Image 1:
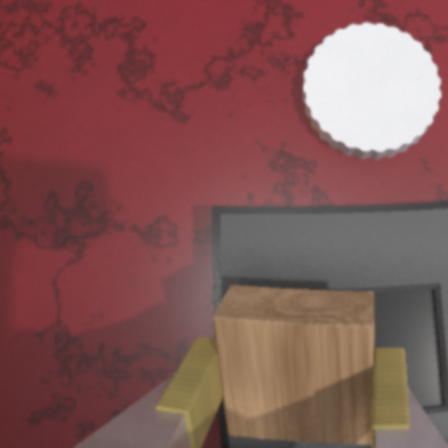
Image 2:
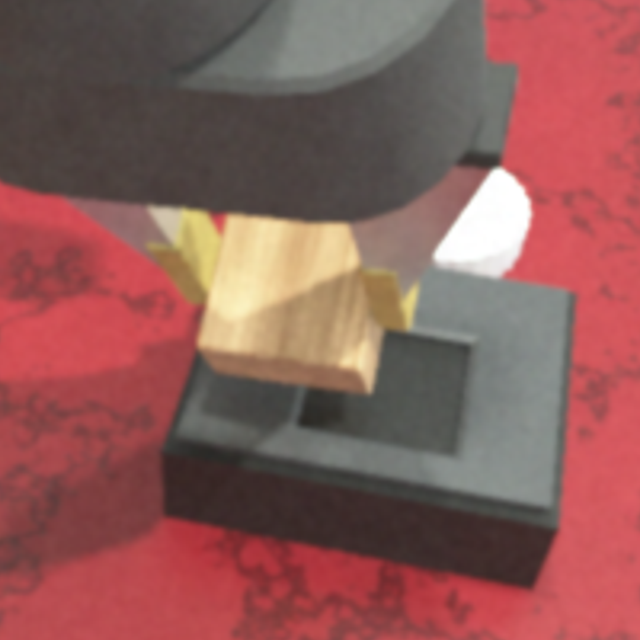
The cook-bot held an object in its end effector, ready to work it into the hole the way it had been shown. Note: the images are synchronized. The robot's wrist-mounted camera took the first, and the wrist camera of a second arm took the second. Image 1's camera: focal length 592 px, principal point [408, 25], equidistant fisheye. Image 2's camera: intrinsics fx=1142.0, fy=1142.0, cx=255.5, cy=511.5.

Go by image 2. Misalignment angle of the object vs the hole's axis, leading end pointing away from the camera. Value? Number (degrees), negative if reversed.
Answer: 27
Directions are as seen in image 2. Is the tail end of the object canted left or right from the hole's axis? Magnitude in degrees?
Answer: Left, 10°
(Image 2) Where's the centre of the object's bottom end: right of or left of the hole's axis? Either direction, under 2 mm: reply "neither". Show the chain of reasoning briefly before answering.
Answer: Leading end at [308, 309], hole at [386, 380]
Gap along the axis ≈ 17.6 mm
Pushed straight in, it lands at [303, 354]
Its miss has a component of 85.9 px left
Scale that way ≈ 3.54 px/mm
Offset = 85.9 / 3.54 = 24.3 mm
Answer: Left
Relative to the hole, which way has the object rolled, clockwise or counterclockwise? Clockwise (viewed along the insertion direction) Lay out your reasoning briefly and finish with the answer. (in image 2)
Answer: Across its leading end, its midline runs from [236, 299] to [383, 318]
Matched to the hole, that would run from [235, 302] to [383, 315]
So it's rolled about 2° clockwise
Answer: Clockwise
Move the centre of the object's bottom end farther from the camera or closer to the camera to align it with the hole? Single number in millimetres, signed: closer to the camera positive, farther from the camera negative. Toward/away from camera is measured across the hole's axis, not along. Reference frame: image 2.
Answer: 6.0
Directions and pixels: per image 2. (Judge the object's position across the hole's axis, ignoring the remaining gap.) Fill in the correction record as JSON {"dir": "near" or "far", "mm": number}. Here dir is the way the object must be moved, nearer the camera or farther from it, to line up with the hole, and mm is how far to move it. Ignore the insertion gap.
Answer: {"dir": "near", "mm": 6.0}
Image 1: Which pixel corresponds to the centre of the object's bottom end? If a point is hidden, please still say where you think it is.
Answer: [304, 348]
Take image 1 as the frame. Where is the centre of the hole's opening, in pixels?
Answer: [378, 353]
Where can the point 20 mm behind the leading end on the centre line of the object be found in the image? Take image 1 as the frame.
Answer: [296, 383]
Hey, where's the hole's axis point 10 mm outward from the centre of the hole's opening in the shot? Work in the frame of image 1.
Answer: [381, 355]
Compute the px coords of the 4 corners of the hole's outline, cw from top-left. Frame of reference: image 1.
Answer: [310, 295], [435, 288], [445, 406], [318, 417]
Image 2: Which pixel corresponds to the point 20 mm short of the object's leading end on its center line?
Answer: [295, 281]
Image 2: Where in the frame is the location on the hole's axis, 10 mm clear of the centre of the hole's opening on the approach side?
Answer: [391, 356]
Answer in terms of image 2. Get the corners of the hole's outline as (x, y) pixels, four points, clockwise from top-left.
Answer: [324, 314], [472, 340], [455, 454], [295, 424]
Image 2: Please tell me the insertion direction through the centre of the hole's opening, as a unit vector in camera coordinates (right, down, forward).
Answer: [-0.03, 0.59, 0.81]
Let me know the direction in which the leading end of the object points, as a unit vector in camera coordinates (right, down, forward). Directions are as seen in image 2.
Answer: [0.21, 0.19, 0.96]
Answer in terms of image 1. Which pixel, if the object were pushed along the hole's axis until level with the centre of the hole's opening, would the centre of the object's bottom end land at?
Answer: [304, 344]
